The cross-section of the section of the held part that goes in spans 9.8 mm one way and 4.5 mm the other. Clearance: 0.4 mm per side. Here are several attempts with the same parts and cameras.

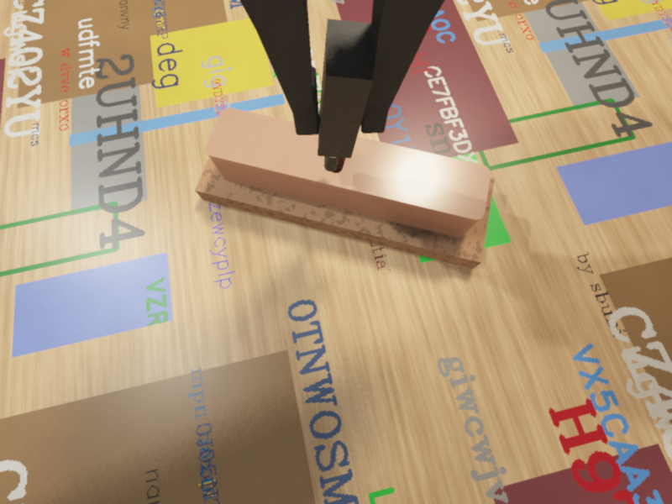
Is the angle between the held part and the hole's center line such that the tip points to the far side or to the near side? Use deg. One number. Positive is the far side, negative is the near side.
+3
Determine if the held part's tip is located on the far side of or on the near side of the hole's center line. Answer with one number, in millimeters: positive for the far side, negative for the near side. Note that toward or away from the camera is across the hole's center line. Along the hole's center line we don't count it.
-6.1
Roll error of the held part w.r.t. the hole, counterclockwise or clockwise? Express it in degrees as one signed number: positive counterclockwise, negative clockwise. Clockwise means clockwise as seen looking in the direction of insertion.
+14
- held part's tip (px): (330, 159)

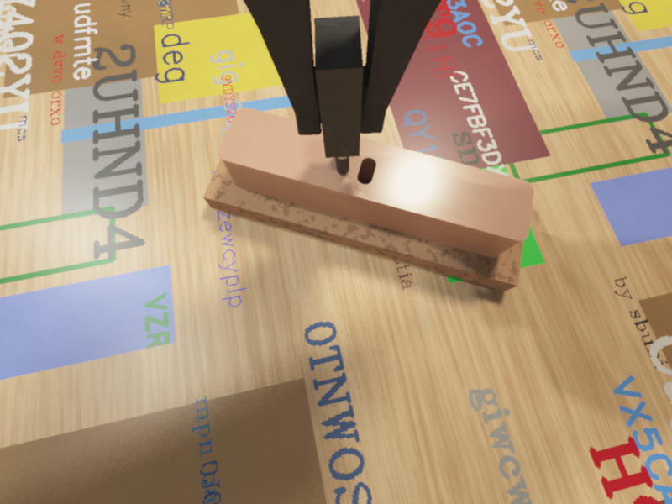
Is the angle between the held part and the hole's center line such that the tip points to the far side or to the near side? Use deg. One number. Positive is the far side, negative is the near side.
-1
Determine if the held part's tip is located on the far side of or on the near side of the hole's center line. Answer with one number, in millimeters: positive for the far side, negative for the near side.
+1.6
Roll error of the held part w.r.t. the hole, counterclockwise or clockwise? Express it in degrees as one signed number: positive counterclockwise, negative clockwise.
+18
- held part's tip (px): (342, 162)

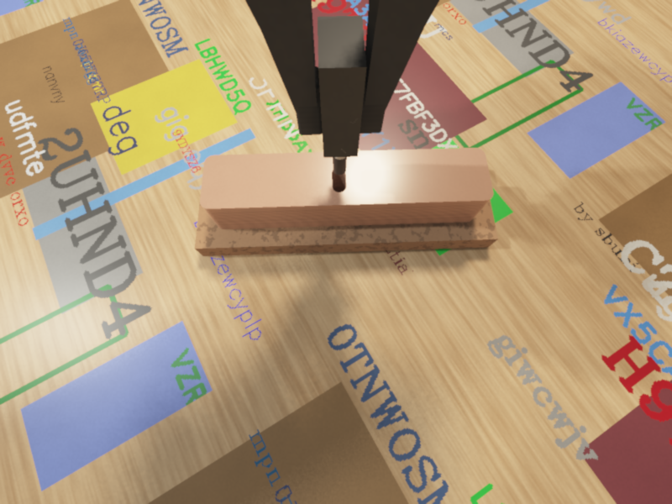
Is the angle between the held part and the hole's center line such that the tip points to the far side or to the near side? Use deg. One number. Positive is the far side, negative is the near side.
0
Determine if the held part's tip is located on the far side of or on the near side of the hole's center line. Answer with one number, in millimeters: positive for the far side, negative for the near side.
0.0
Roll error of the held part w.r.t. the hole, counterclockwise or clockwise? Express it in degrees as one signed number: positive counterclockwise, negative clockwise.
0
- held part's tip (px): (339, 163)

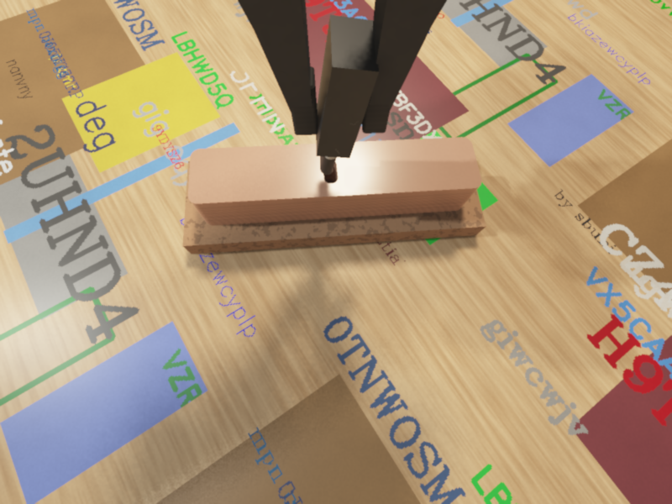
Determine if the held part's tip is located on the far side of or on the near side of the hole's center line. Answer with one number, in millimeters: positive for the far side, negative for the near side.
-2.7
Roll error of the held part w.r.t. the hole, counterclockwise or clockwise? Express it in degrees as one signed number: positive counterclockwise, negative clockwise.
-3
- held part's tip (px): (326, 162)

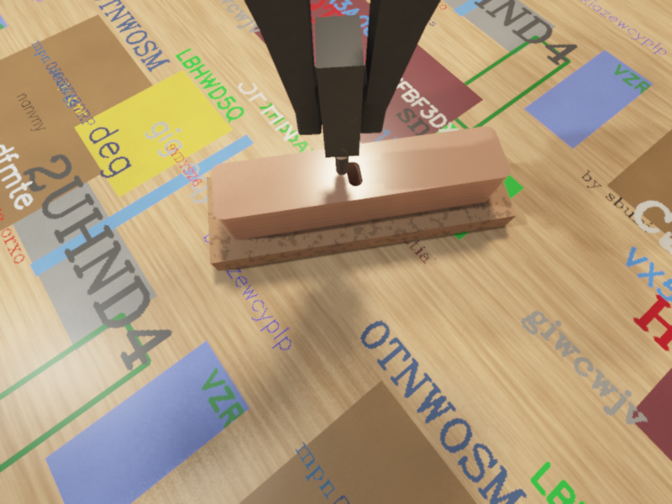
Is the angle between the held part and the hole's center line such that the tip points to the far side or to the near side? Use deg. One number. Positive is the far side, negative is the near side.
0
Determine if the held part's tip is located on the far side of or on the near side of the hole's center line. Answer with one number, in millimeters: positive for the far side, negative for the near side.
-0.6
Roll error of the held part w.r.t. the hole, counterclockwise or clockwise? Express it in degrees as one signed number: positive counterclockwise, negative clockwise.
-7
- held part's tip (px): (341, 163)

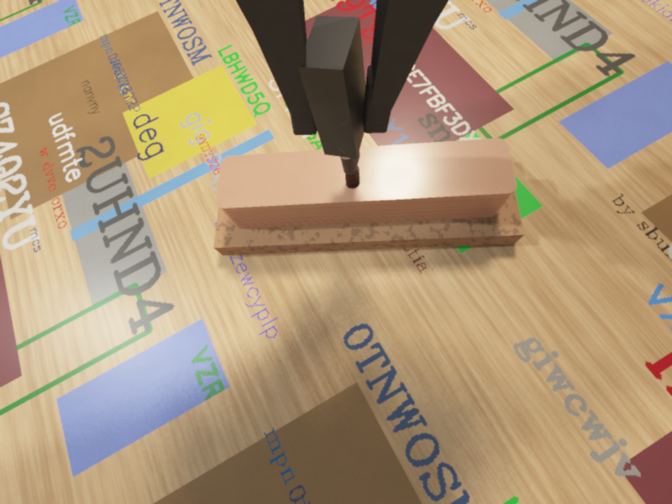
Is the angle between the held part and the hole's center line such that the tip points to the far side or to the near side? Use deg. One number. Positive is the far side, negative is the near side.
0
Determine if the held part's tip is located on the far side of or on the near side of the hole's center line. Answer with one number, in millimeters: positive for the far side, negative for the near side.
-0.3
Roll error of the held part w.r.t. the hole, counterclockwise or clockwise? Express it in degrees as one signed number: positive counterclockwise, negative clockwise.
-15
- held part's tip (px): (351, 163)

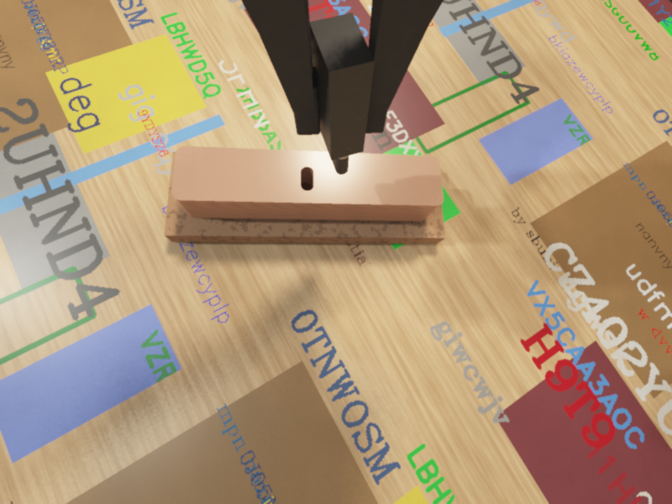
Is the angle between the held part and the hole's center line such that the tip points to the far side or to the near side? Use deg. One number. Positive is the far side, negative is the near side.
-4
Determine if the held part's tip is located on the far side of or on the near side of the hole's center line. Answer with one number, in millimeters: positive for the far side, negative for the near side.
-2.5
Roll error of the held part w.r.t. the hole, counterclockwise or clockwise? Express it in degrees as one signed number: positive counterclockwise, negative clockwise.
+15
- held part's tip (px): (339, 163)

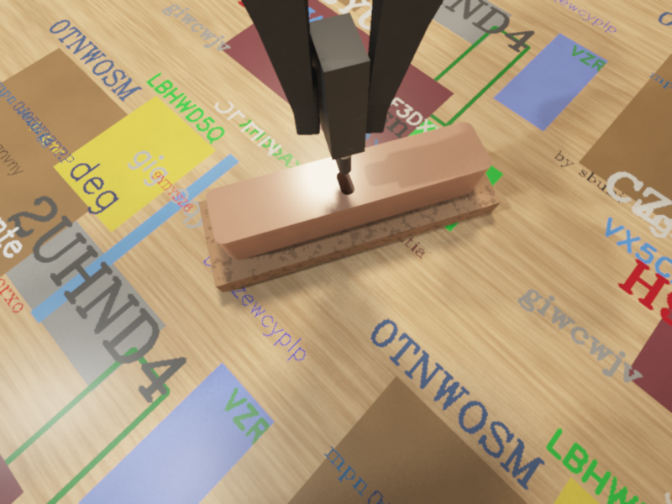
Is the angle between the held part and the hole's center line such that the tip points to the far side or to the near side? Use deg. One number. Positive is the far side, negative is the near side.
0
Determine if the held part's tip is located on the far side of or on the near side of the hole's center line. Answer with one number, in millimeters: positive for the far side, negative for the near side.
+0.7
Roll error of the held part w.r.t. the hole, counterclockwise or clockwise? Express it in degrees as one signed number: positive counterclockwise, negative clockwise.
-2
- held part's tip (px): (342, 163)
